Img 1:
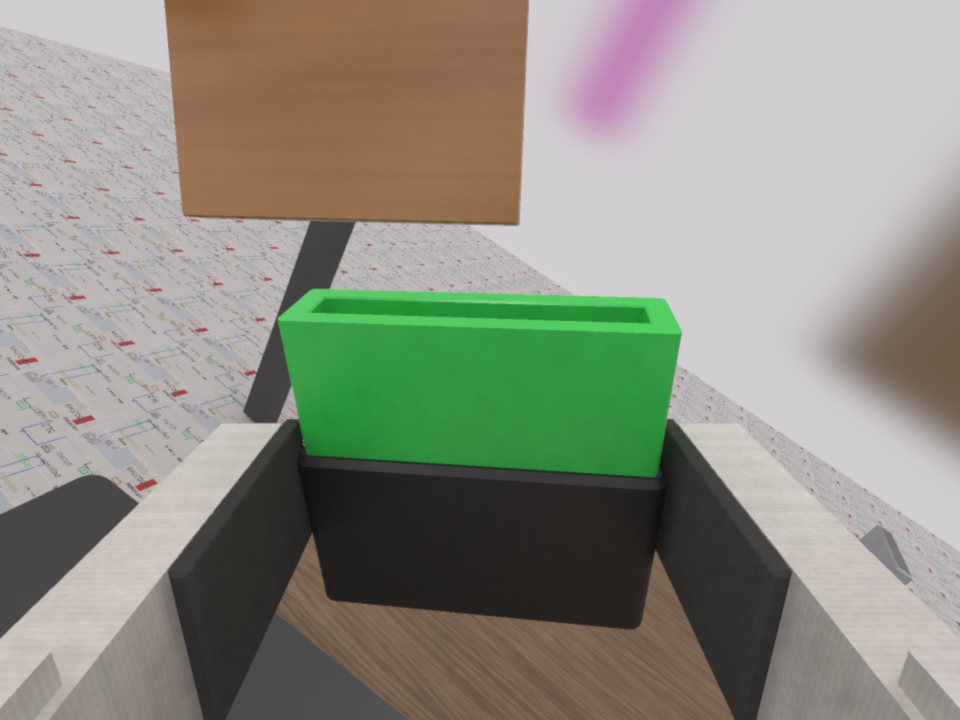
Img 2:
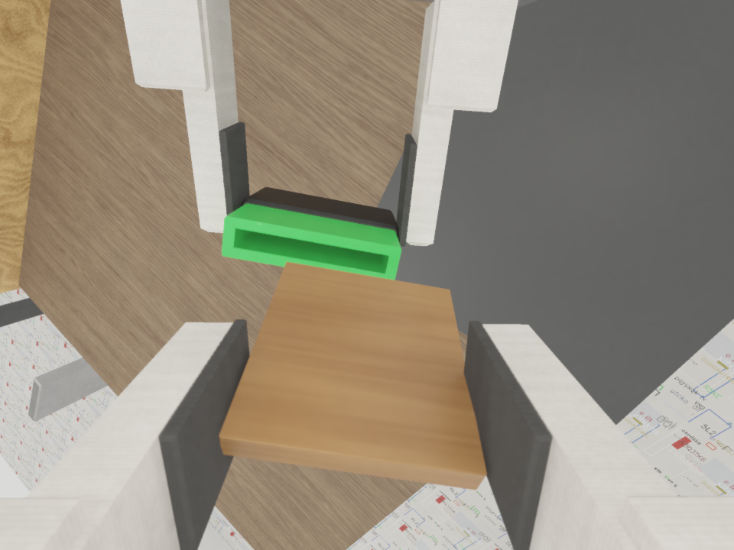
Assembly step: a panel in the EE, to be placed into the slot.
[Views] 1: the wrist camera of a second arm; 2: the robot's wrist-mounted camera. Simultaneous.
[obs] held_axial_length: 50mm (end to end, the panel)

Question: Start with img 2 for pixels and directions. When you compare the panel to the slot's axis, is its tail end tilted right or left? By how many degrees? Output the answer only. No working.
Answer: Left, 1.0°
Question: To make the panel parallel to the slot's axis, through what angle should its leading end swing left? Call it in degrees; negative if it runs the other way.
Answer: 1.0
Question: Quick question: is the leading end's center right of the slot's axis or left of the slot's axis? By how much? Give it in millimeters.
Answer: Right, 16.3 mm
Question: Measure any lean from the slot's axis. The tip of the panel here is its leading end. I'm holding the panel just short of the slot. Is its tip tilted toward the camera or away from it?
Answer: Toward the camera.
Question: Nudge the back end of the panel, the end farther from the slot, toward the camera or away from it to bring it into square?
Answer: Toward the camera
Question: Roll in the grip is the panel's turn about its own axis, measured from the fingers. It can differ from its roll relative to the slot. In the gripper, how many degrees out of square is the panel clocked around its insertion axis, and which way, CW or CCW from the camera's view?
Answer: 8.9° CW
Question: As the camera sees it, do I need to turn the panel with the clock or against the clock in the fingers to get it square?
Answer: against
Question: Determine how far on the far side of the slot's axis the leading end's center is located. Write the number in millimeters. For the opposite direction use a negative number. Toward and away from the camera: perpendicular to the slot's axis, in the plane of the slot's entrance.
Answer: 2.7
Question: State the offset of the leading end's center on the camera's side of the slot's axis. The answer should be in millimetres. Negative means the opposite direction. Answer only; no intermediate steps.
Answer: -2.7
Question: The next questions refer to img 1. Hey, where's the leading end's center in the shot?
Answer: (351, 221)
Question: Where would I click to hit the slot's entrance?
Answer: (476, 308)
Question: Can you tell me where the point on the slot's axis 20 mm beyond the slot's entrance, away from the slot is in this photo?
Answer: (472, 144)
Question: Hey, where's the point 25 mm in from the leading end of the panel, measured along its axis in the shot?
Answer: (347, 4)
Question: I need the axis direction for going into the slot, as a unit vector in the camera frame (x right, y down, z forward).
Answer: [0.02, 0.89, 0.46]
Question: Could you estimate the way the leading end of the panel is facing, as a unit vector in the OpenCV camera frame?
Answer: [-0.03, 0.98, 0.21]
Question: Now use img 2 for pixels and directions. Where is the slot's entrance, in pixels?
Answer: (311, 251)
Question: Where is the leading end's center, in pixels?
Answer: (367, 282)
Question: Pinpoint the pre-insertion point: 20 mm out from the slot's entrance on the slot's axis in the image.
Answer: (302, 275)
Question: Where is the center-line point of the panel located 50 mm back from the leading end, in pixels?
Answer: (353, 463)
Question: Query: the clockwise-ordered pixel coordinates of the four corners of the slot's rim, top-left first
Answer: (234, 228), (389, 256), (385, 274), (233, 247)
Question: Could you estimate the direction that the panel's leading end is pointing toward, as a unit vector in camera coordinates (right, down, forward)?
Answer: [0.05, -0.57, 0.82]
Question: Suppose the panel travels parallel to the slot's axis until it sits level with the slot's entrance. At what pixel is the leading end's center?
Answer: (366, 269)
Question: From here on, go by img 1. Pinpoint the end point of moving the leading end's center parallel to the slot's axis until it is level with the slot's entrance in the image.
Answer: (361, 298)
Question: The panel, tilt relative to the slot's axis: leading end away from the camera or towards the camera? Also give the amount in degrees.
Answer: Towards, 15.1°
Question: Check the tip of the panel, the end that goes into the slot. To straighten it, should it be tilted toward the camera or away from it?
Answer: Away from it
